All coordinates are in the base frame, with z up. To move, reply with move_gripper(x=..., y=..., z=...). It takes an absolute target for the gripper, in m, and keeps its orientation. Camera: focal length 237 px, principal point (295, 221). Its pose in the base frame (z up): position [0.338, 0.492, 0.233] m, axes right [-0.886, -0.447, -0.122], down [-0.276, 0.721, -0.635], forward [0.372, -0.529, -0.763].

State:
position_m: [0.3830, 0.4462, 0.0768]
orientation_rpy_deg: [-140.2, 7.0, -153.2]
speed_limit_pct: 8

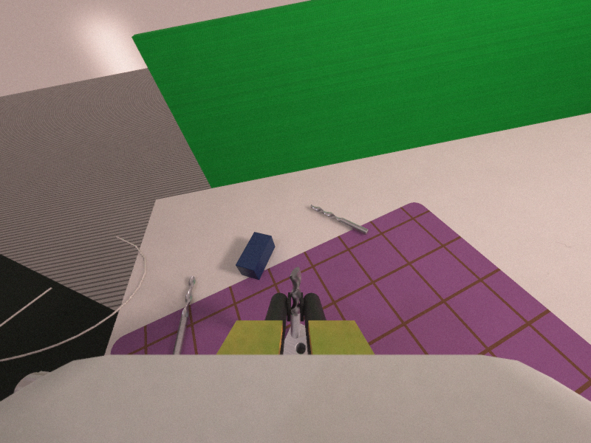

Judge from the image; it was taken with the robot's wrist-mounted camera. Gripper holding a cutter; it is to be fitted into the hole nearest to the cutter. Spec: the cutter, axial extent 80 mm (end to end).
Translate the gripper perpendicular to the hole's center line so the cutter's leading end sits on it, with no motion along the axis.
move_gripper(x=0.3768, y=0.4518, z=0.0768)

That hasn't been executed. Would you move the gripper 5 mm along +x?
move_gripper(x=0.3880, y=0.4462, z=0.0768)

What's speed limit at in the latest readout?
8%
